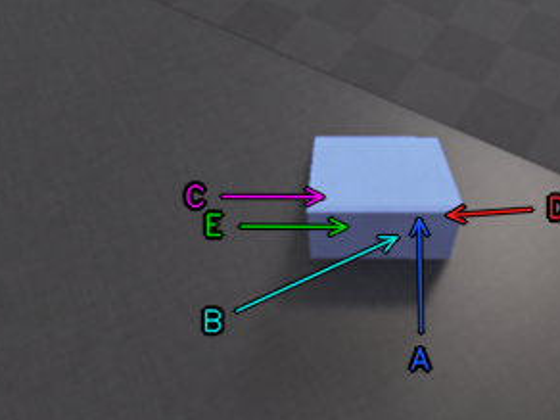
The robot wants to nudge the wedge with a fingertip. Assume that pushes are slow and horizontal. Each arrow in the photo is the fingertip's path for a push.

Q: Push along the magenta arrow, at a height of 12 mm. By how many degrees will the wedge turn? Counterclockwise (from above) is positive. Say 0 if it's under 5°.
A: 0
